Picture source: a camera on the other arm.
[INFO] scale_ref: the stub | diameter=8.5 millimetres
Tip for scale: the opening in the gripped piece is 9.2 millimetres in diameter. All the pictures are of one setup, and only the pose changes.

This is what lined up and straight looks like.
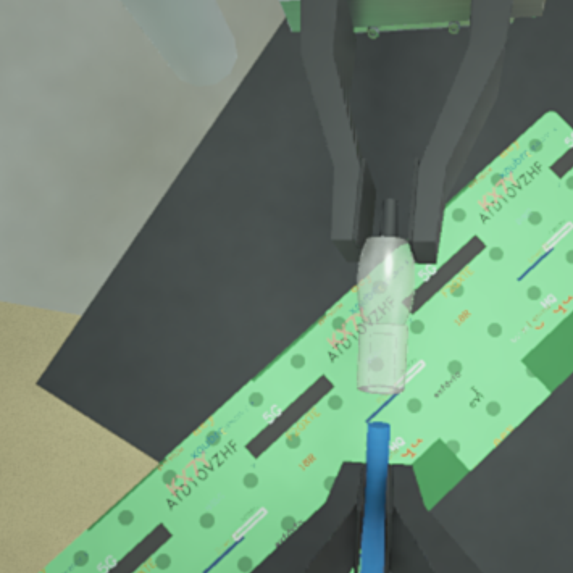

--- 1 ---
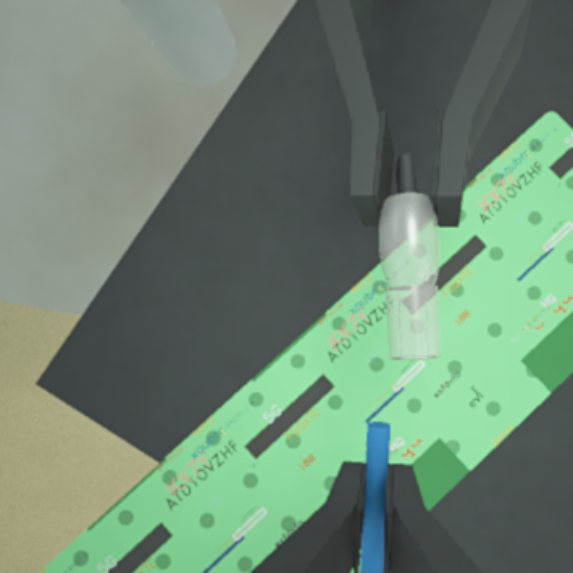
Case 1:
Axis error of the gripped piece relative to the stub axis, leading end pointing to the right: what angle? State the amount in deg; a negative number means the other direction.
6

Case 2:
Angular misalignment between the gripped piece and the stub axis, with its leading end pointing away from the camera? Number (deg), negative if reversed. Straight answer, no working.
-1

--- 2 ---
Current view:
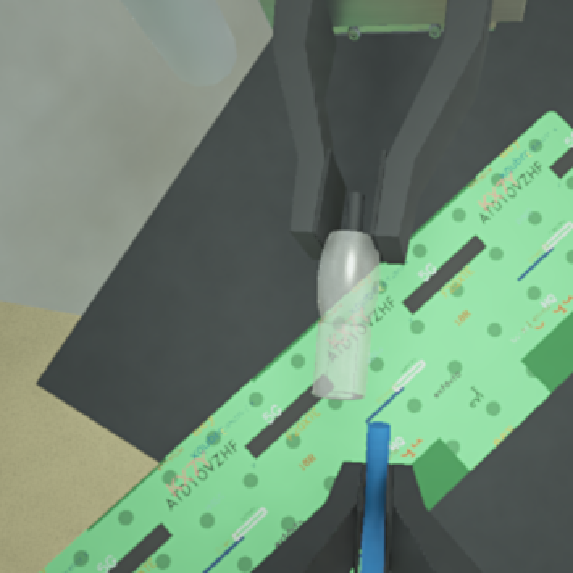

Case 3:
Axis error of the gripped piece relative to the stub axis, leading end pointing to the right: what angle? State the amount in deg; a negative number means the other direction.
-2

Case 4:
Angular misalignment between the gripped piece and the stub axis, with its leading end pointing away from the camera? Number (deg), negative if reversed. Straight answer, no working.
-3

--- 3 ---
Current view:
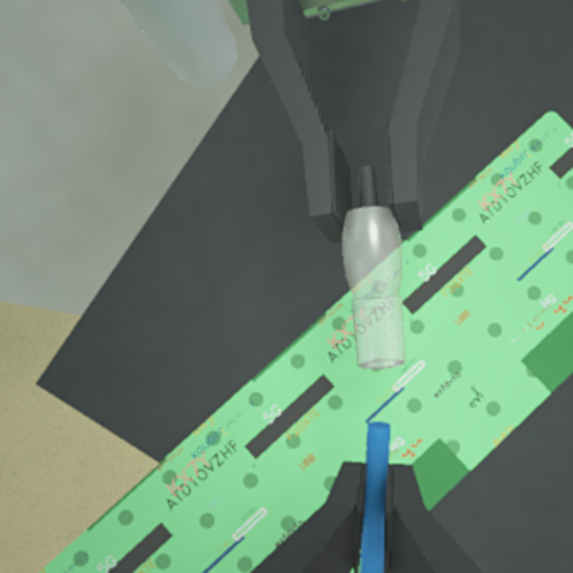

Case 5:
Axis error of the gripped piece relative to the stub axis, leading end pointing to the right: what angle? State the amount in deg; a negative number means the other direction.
7

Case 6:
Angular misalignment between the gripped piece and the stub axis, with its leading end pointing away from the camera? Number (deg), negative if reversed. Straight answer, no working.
5

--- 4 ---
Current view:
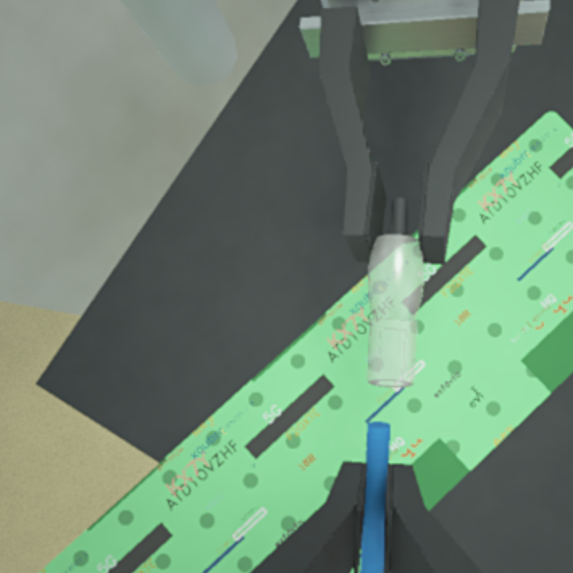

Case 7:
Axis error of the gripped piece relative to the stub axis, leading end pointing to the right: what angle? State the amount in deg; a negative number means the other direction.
0

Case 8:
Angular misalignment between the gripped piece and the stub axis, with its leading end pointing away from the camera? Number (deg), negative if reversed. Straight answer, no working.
0

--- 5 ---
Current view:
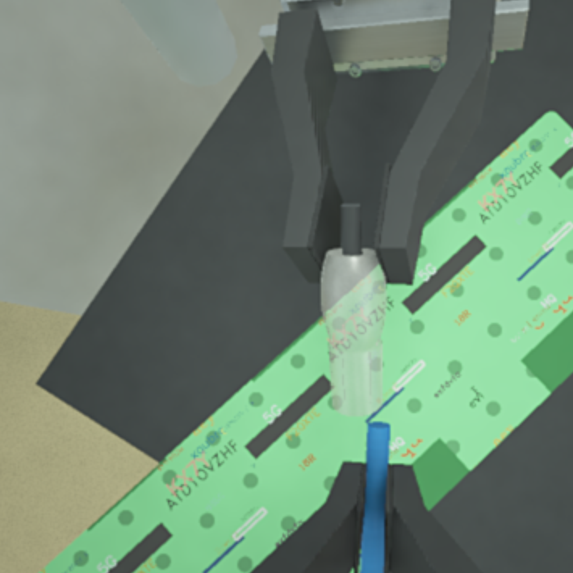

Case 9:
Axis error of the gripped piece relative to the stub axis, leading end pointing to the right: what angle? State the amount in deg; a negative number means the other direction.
3

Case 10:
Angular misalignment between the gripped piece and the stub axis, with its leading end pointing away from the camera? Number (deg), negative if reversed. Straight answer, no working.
20

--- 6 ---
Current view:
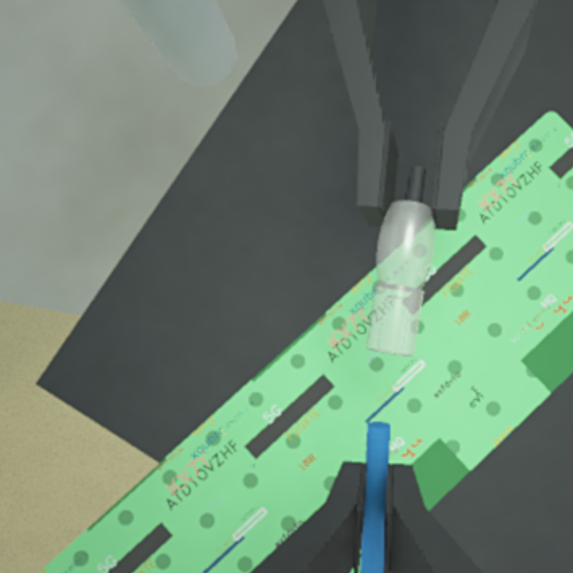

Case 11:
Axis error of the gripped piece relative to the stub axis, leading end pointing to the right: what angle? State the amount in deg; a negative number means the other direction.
-6

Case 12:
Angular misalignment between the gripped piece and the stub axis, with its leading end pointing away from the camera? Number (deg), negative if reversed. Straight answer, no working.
-2

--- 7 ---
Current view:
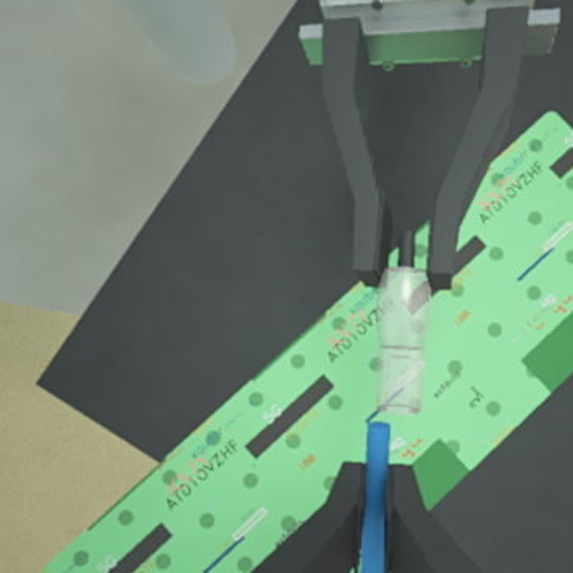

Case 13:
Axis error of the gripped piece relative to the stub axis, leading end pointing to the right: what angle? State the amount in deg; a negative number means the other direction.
0

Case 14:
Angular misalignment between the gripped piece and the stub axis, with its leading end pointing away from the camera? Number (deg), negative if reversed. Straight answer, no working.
0
